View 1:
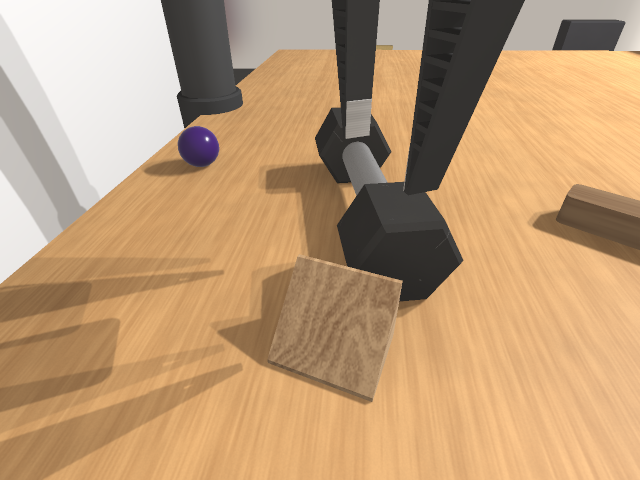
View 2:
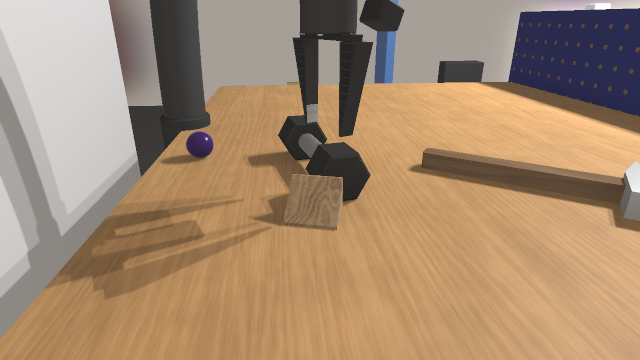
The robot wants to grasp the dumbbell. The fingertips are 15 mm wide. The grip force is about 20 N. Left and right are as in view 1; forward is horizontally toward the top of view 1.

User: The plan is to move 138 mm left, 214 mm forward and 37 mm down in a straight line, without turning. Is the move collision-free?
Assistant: Yes
